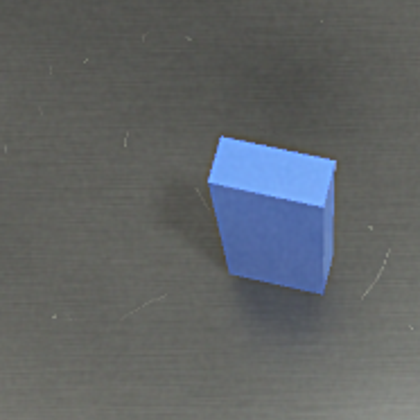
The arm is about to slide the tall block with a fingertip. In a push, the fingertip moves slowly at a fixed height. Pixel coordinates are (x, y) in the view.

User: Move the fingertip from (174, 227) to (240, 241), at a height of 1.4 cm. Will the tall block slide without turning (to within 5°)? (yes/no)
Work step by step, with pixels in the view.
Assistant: In the view, it goes mostly right.
The center of mass is at (277, 223). Projected to the push's height, it's at (279, 252).
The push's line passes through the center of mass.
Pushing right, through the center of mass, slides it with almost no turn.
Answer: yes
